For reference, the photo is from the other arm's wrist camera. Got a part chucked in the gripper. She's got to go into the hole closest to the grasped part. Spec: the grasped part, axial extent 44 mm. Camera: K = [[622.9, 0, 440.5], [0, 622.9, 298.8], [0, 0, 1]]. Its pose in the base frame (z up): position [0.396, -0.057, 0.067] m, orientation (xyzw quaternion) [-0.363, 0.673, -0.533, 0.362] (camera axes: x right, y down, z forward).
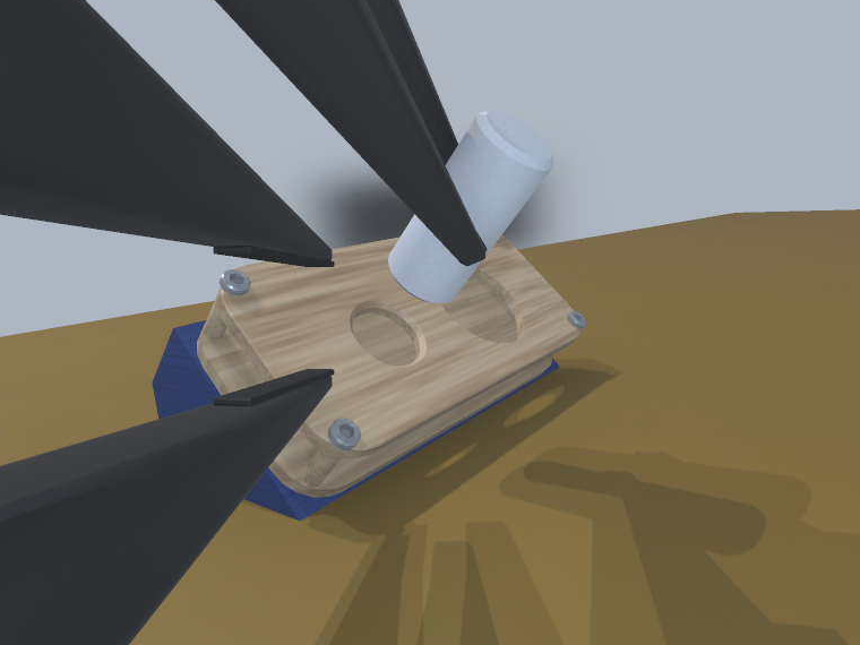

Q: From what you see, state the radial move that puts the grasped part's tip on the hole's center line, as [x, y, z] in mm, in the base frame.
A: [-3.0, 2.0, -2.1]
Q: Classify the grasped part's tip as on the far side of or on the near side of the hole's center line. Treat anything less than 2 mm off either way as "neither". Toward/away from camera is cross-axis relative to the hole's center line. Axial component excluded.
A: far side
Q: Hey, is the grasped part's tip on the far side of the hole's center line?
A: yes
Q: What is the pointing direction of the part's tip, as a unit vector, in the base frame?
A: [0.66, 0.28, -0.70]
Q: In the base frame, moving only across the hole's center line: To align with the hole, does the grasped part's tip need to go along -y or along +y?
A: +y
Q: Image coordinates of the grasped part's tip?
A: (420, 278)
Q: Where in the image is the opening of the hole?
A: (389, 332)
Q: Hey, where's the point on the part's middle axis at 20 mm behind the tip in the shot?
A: (461, 218)
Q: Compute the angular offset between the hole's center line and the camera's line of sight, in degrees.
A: 50.3
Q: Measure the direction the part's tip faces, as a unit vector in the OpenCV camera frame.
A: [-0.49, 0.66, 0.56]
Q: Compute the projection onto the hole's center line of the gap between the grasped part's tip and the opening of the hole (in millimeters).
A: 16.8
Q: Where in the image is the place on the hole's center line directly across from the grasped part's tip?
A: (419, 288)
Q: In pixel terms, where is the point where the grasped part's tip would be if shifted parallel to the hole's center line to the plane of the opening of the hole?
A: (390, 322)
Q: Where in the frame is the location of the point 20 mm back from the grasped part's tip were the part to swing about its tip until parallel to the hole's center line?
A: (461, 218)
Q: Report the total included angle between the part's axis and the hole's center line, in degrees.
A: 0.1
